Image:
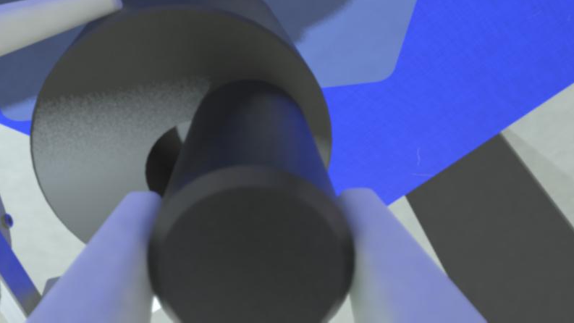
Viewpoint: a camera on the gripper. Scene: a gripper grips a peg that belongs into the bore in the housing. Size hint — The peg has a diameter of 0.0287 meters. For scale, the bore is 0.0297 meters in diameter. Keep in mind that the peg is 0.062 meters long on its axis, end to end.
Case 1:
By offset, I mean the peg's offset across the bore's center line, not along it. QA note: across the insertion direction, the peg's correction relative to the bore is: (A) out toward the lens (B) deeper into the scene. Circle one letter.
B
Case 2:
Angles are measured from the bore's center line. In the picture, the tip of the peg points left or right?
right
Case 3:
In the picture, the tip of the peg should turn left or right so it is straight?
left
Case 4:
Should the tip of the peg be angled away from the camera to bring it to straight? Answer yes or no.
no
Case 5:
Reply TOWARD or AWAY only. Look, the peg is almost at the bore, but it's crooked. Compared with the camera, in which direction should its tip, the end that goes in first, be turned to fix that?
TOWARD
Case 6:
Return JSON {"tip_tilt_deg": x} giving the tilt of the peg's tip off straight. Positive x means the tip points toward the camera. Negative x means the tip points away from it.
{"tip_tilt_deg": -8.4}
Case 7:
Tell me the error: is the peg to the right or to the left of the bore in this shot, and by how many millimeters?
To the right, 13 millimeters
